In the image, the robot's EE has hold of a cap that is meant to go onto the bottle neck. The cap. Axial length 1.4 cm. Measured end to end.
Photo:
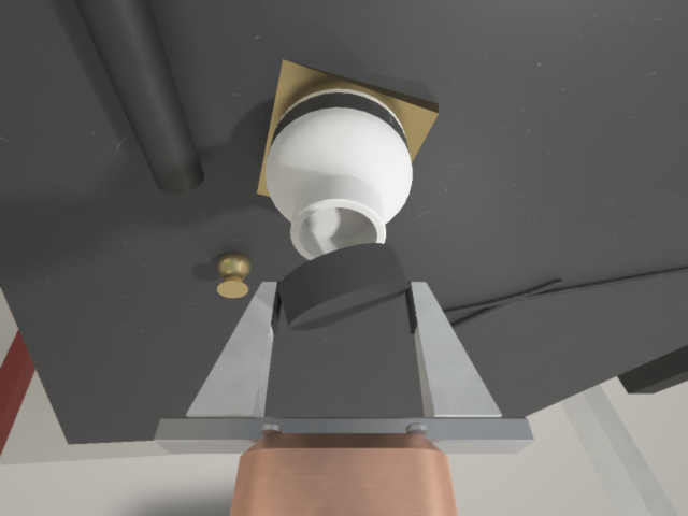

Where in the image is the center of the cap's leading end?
x=337, y=272

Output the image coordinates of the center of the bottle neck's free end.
x=338, y=237

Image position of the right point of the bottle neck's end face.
x=383, y=238

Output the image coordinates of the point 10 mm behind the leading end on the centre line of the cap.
x=346, y=298

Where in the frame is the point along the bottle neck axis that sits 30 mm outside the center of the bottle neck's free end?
x=337, y=298

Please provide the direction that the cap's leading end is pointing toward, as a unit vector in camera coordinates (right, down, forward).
[-0.32, -0.89, 0.33]

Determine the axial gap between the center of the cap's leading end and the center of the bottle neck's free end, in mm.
22.3 mm

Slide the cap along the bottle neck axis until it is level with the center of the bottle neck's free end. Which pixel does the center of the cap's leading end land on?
x=338, y=228

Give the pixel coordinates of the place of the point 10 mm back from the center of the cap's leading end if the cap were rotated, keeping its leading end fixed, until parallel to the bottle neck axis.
x=337, y=294

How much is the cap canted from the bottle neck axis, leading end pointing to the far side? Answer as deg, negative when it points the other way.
-21

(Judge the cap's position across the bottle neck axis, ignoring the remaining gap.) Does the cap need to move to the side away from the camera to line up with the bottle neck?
Yes

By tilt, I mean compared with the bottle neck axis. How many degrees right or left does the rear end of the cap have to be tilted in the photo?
19° left.

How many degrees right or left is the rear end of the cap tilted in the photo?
19° right.

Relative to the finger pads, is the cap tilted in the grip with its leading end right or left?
left

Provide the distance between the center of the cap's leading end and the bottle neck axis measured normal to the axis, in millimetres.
5.0 mm
